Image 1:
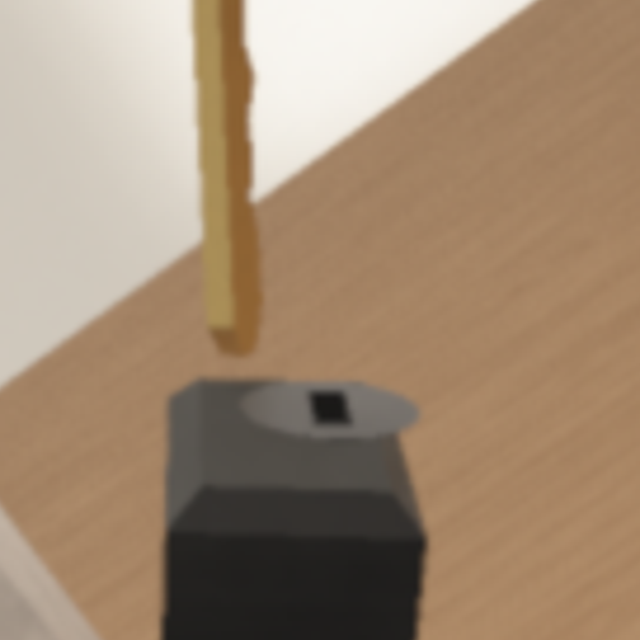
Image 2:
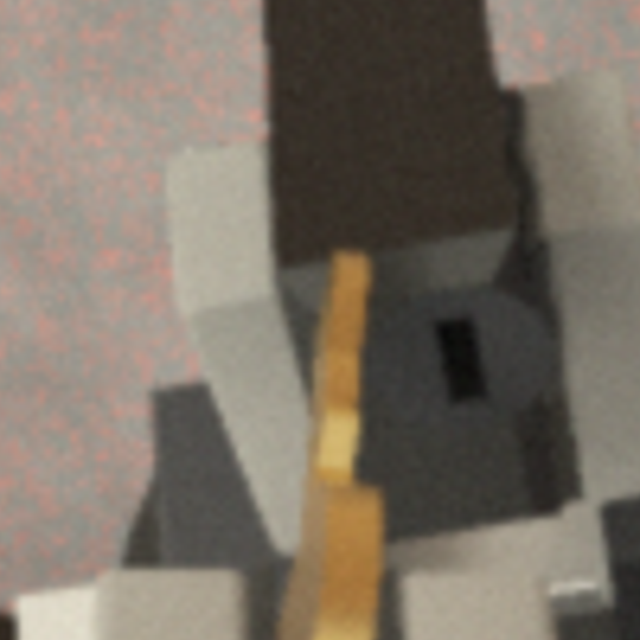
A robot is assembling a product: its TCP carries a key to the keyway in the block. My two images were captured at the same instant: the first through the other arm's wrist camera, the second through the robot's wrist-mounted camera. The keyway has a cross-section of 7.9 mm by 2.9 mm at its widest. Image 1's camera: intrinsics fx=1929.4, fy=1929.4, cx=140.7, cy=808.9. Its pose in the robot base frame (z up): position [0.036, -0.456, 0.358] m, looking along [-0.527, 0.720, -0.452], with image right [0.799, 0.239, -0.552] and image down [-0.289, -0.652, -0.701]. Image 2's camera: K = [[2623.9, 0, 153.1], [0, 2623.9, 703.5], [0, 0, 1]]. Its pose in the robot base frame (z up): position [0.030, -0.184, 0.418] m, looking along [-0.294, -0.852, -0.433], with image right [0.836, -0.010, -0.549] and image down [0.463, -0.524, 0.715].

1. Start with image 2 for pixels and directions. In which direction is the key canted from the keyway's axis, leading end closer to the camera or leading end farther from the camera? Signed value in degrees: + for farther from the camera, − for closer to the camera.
0
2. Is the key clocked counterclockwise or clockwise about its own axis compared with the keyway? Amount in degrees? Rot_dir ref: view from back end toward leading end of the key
clockwise, 22°
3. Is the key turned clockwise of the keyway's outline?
Yes.
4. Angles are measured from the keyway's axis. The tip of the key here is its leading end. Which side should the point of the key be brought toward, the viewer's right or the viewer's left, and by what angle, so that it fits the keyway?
The viewer's left, 5°
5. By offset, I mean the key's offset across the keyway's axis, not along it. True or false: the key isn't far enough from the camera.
True
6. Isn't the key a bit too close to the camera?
Yes
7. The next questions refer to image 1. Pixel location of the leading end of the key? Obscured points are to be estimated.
(238, 352)
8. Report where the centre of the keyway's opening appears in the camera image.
(329, 408)
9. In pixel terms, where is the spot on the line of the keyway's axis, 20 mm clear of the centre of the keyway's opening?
(351, 124)
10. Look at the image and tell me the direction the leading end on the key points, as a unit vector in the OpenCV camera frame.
[0.07, 0.87, 0.49]
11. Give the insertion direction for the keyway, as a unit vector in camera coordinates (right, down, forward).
[-0.02, 0.86, 0.50]
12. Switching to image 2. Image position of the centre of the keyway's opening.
(461, 360)
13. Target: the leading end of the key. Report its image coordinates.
(346, 263)
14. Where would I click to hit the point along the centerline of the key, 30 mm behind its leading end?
(323, 566)
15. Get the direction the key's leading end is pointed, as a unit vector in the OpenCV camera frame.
[0.10, -0.73, 0.67]
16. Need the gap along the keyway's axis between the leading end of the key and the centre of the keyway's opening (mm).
0.7 mm
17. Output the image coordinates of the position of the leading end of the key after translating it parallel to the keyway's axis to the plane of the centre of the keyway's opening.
(345, 257)
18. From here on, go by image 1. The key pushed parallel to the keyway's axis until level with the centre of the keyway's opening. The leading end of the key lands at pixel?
(238, 361)
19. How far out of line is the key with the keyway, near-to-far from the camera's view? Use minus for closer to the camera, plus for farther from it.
+10.4 mm
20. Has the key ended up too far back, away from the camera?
Yes
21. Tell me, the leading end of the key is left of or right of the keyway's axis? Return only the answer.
left
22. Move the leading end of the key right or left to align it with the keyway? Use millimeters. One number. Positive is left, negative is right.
-7.1
